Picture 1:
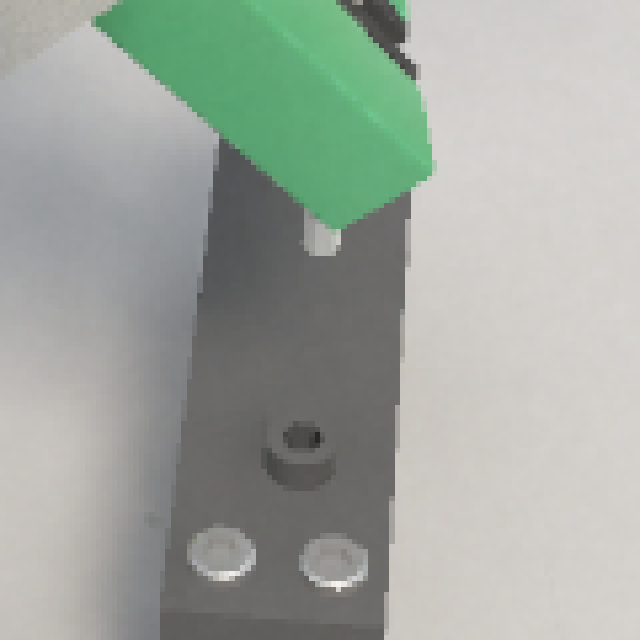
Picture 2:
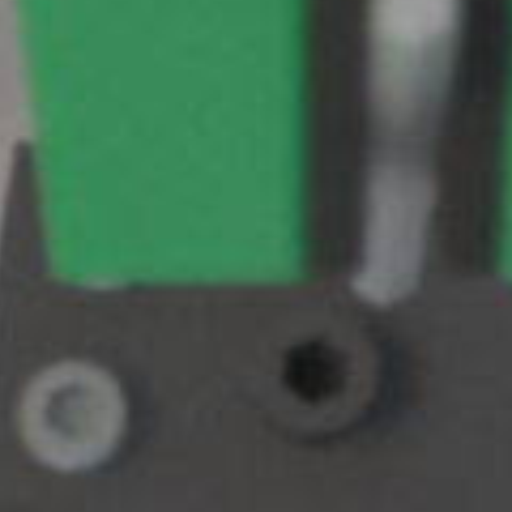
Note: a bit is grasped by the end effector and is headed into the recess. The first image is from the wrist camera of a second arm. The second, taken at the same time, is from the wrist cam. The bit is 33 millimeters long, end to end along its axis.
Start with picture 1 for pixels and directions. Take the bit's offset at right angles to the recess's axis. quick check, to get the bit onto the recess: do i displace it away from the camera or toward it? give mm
toward the camera, 2.8 mm
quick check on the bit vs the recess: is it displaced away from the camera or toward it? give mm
away from the camera, 2.8 mm
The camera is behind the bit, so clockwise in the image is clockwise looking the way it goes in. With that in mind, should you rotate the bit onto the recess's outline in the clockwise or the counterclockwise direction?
Rotate it in the clockwise direction.
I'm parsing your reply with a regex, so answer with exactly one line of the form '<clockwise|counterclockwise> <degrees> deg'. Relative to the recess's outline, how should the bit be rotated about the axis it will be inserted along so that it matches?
clockwise 9 deg
